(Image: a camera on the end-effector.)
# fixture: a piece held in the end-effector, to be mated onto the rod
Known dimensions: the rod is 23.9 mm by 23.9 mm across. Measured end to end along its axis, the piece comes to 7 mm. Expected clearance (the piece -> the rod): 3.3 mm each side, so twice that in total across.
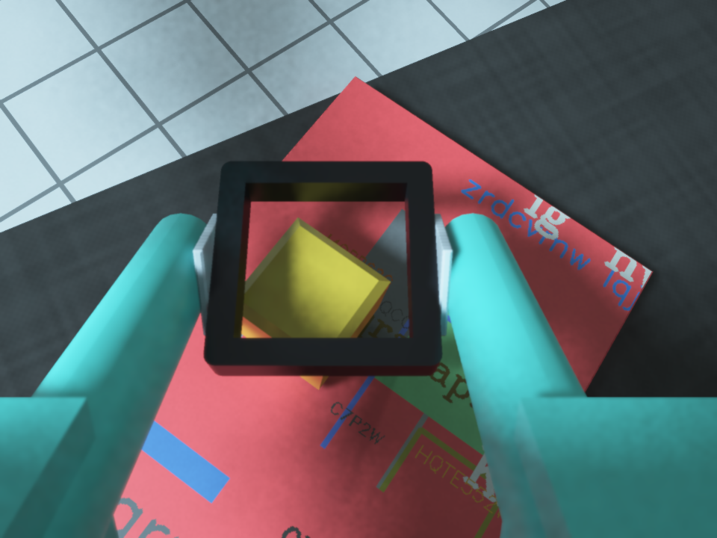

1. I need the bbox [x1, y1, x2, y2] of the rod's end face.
[239, 225, 378, 358]

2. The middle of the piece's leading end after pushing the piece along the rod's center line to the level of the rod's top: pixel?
(324, 284)

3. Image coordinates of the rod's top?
(310, 290)

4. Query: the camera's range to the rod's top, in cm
13.0 cm

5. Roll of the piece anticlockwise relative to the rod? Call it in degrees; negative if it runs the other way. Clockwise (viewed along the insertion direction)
+35

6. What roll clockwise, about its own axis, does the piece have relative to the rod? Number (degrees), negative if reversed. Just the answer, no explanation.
-35

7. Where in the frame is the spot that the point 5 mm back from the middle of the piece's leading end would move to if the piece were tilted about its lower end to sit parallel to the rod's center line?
(328, 263)

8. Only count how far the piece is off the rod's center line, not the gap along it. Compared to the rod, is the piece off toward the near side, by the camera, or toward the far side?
Toward the far side, 1.5 mm.

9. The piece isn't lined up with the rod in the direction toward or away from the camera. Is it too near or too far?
Too far

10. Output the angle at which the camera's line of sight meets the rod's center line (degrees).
17

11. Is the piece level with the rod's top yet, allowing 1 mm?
no

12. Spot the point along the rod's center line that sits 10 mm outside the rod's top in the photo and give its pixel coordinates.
(312, 274)

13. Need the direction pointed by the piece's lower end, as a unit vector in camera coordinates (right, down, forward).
[0.00, 0.39, 0.92]

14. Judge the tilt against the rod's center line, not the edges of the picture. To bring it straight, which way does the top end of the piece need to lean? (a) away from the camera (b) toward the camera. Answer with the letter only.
b

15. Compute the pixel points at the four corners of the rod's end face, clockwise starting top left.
(300, 225), (378, 280), (321, 358), (239, 299)
